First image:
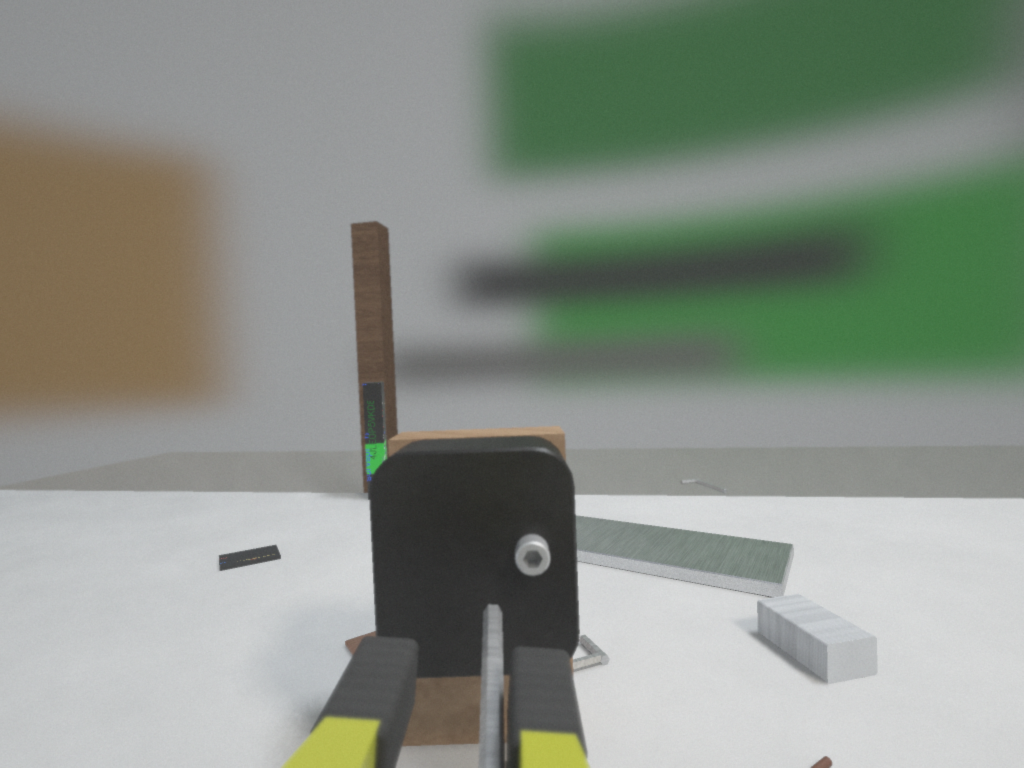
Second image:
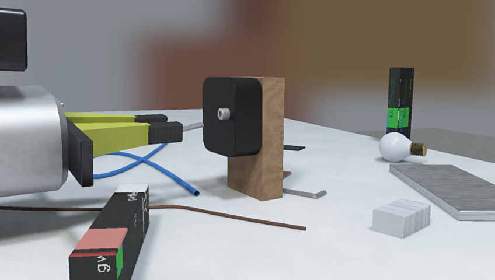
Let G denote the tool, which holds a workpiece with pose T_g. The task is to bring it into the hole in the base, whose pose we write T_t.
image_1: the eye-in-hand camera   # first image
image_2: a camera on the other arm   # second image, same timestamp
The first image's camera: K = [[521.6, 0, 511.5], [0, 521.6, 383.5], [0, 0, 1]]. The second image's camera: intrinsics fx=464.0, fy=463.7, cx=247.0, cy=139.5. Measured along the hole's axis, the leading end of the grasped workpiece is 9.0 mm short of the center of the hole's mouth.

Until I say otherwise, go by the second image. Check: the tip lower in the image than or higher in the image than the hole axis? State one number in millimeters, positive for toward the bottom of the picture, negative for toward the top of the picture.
+7
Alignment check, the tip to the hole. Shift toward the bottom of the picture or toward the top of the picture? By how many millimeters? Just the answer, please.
7 mm up
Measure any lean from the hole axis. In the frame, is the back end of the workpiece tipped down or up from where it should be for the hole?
down
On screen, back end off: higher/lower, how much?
Lower, 9°
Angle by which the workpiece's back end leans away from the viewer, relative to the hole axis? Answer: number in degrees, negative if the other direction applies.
-1
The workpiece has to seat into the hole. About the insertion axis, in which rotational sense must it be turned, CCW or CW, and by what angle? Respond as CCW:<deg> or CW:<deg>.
CCW:6
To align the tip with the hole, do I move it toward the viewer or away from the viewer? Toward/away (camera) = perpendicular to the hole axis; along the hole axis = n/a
Toward
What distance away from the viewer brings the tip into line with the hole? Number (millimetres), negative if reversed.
-10
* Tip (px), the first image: (492, 611)
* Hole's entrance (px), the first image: (532, 559)
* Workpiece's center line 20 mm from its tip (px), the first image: (492, 680)
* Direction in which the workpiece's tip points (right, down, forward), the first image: [-0.03, -0.19, 0.98]
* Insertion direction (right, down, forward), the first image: [0.00, -0.03, 1.00]
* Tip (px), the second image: (202, 124)
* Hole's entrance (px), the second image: (220, 114)
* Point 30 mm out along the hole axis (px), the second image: (180, 116)
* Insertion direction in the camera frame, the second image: [0.85, -0.07, 0.53]
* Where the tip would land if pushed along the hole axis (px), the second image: (213, 123)
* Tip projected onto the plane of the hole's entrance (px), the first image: (494, 593)
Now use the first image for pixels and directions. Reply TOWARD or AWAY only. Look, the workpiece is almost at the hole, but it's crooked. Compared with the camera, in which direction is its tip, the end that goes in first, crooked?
TOWARD
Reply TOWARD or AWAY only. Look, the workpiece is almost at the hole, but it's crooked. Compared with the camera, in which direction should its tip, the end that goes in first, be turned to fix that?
AWAY
